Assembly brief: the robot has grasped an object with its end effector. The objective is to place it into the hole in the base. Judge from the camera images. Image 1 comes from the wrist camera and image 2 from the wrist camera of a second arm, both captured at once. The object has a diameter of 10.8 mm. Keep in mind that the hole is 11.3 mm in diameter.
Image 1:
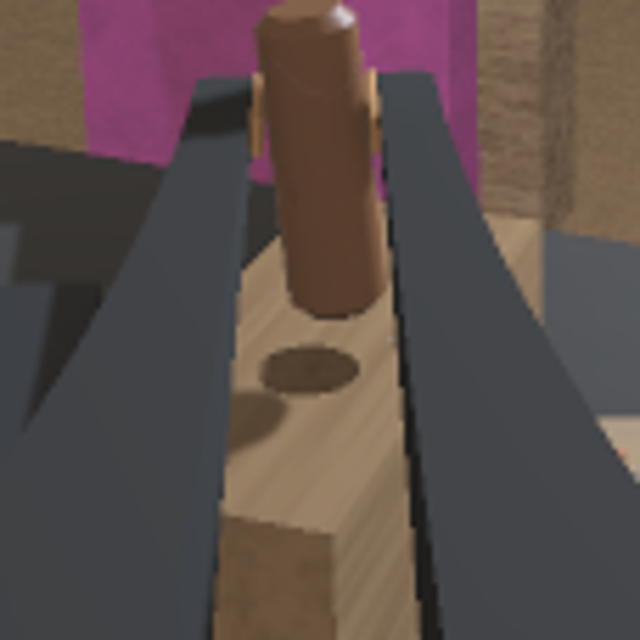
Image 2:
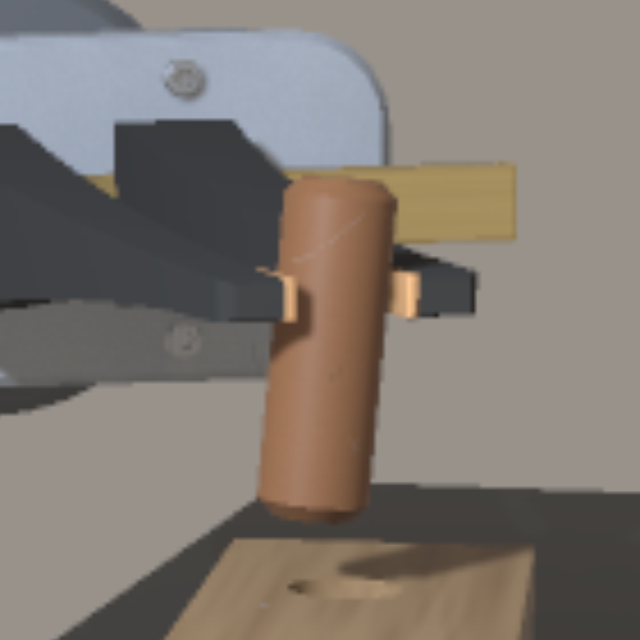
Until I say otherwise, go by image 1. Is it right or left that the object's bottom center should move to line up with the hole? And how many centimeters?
left, 0.37 cm
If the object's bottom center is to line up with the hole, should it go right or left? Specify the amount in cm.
left, 0.37 cm
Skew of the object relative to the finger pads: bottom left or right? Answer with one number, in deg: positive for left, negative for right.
-5
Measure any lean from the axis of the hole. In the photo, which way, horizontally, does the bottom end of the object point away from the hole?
Right
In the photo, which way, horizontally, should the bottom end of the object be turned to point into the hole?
Left
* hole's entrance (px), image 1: (307, 370)
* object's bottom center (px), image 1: (339, 304)
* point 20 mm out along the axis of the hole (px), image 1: (302, 196)
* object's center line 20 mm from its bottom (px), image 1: (318, 129)
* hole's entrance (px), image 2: (346, 588)
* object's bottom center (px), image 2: (311, 517)
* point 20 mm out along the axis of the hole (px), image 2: (347, 387)
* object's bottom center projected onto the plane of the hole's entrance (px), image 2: (310, 590)
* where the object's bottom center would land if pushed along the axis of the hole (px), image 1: (341, 366)
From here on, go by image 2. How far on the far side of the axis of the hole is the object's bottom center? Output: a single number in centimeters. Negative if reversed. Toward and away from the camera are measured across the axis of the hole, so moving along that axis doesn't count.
-0.15
